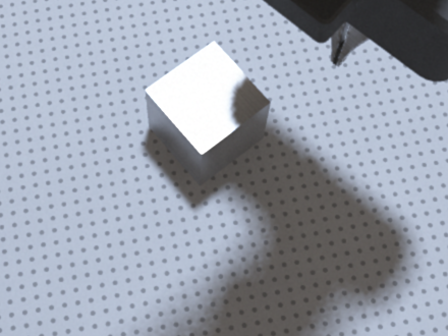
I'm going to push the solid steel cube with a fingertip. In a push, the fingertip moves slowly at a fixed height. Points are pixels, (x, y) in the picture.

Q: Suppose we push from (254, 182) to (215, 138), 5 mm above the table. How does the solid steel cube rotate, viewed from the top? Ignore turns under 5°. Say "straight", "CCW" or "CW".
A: straight
